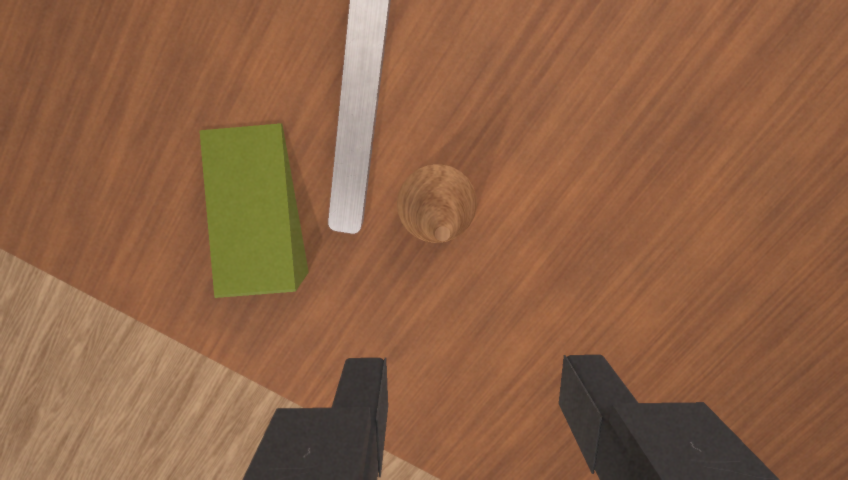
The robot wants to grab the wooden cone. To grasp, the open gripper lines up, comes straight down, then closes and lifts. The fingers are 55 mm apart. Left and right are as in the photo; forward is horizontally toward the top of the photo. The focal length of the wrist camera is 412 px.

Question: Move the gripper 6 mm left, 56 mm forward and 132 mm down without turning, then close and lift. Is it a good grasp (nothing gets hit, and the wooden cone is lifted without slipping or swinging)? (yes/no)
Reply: no

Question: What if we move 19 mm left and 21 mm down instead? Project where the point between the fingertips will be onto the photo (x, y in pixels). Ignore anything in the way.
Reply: [415, 344]

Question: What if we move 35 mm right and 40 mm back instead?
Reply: [571, 479]
